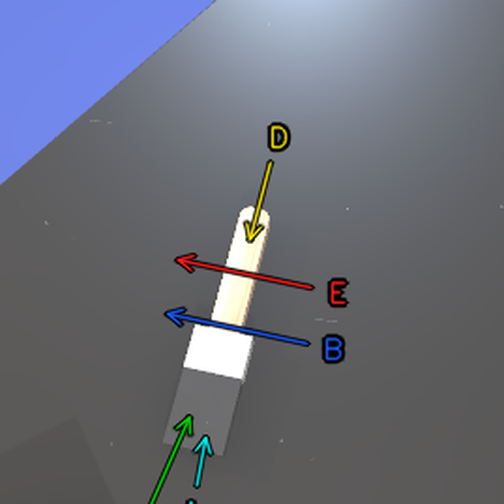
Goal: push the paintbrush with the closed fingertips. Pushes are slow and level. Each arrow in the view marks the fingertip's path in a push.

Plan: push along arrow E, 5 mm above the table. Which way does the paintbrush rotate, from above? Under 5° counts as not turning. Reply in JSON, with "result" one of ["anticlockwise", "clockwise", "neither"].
{"result": "anticlockwise"}
